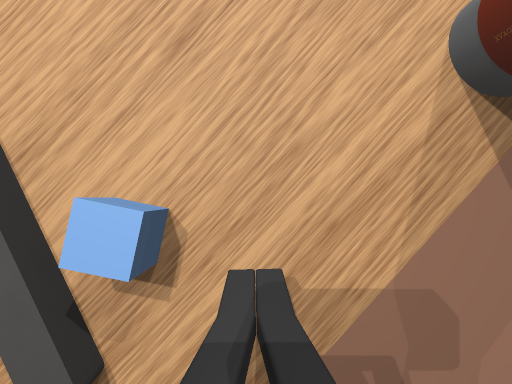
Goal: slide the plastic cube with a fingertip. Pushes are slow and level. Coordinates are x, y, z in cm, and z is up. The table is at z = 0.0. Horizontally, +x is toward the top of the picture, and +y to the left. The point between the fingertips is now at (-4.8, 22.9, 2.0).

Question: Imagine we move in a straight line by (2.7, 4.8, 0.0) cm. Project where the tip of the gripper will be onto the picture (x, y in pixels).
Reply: (130, 210)

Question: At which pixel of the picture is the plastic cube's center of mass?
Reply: (120, 234)

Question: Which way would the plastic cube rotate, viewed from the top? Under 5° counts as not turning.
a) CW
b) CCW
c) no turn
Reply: b

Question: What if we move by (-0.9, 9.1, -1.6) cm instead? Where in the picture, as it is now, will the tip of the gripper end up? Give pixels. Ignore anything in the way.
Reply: (48, 289)
